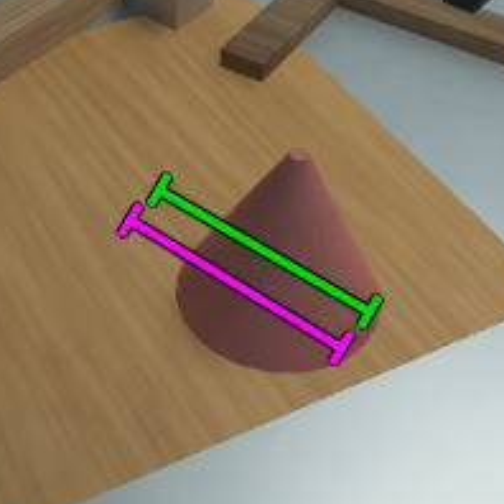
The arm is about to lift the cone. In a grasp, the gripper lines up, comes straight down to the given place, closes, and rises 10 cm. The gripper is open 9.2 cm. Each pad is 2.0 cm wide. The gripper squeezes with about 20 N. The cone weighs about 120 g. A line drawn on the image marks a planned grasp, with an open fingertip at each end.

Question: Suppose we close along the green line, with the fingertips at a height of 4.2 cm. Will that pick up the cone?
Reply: No
